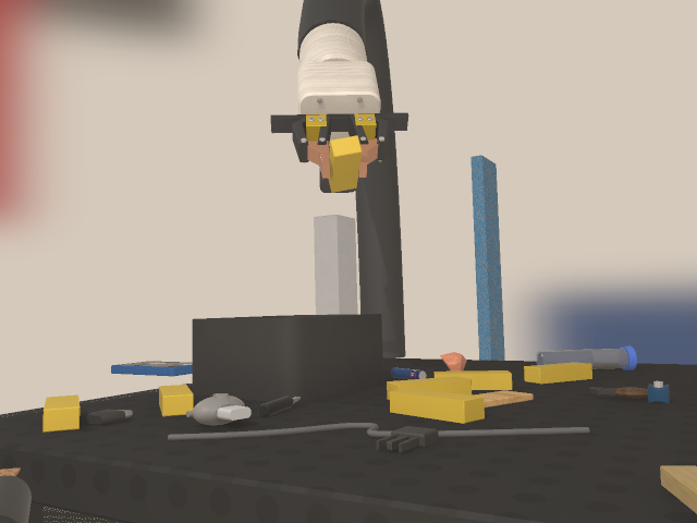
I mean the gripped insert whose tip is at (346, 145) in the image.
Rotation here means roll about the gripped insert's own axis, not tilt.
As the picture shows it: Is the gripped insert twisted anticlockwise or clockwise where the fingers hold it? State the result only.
anticlockwise

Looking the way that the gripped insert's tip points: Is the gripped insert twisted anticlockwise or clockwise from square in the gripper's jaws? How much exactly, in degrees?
clockwise, 10°

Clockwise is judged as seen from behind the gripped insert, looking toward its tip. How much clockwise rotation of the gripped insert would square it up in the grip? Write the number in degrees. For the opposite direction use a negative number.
-10
